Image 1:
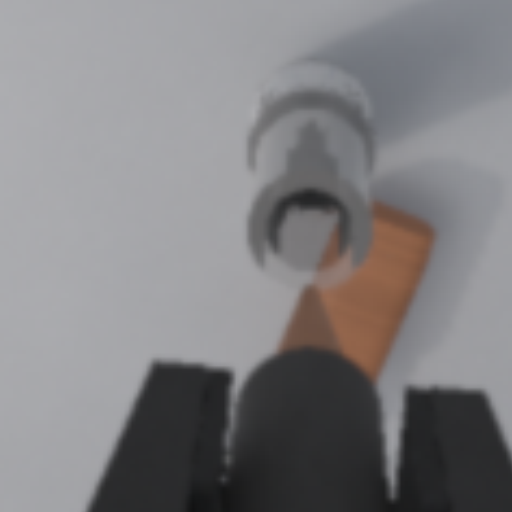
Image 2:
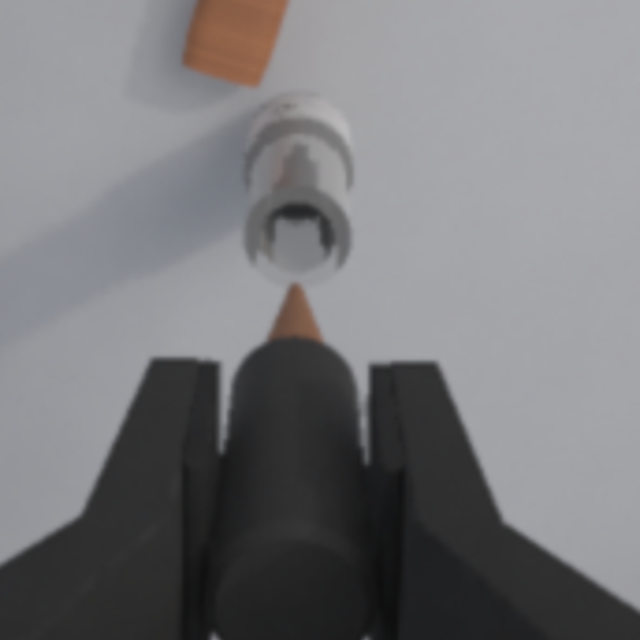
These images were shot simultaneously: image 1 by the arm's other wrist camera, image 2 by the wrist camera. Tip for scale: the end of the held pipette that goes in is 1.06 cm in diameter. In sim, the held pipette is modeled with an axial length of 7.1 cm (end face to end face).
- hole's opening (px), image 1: [309, 230]
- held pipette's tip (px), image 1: [310, 293]
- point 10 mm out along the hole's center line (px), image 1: [309, 256]
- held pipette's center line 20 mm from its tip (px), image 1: [309, 364]
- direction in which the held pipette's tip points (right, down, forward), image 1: [0.00, -0.19, 0.98]
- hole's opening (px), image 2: [297, 237]
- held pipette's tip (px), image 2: [295, 290]
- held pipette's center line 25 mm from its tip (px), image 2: [294, 368]
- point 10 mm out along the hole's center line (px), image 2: [297, 260]
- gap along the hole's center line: 22.2 mm
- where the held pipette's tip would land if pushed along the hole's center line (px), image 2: [296, 237]
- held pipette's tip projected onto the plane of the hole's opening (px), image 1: [311, 231]
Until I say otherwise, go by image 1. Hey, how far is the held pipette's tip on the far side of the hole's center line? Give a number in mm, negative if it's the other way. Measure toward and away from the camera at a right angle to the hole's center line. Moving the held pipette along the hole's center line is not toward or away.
+0.1
